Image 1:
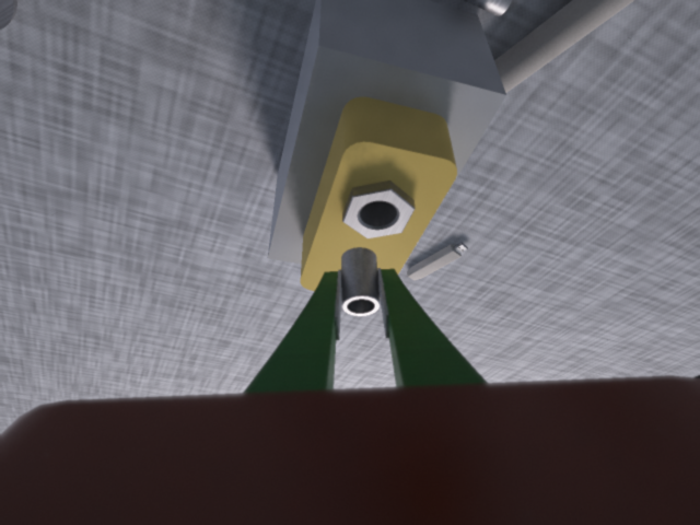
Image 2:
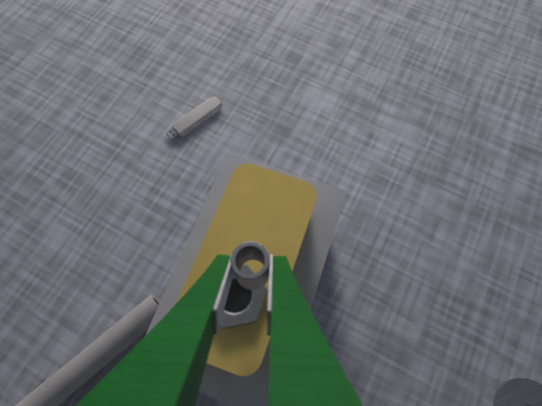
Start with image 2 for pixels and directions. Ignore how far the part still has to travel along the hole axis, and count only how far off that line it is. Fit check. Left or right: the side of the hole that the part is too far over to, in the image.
Right

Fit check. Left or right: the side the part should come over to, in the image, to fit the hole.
Left

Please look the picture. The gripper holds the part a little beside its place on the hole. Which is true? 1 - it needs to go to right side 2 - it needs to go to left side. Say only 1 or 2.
2

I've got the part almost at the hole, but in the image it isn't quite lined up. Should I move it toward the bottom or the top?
bottom

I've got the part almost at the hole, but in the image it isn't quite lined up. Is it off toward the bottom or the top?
top
